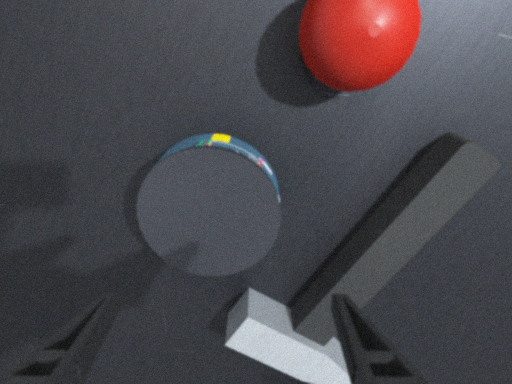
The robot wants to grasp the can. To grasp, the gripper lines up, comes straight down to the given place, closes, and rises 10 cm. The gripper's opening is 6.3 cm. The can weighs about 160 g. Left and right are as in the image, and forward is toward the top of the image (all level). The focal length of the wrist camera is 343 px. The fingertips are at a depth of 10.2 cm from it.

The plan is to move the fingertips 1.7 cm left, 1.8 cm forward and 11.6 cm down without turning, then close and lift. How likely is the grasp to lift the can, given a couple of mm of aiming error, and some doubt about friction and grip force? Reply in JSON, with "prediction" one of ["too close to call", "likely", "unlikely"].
{"prediction": "unlikely"}
